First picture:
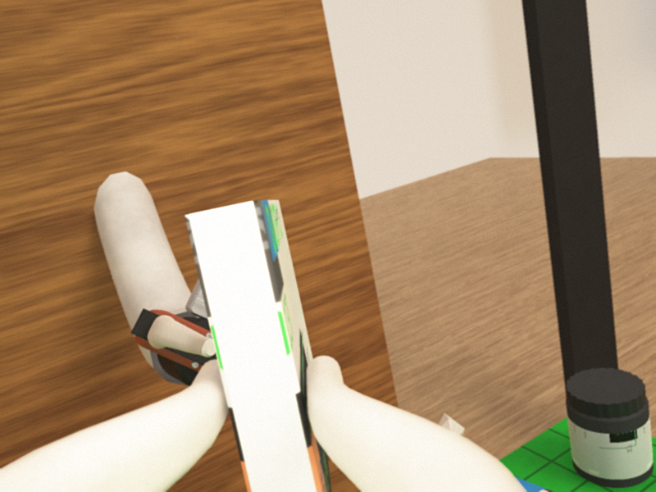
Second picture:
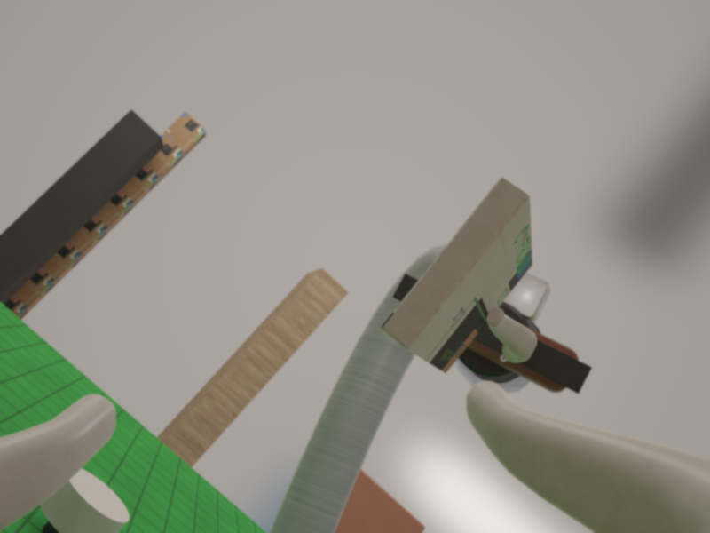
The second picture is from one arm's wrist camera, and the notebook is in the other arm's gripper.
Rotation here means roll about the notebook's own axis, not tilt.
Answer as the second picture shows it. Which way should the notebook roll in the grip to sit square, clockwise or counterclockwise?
Counterclockwise
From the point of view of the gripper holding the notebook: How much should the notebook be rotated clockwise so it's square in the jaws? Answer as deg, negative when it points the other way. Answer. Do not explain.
+11
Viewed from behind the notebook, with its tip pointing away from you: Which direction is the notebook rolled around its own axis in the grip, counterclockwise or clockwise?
Counterclockwise
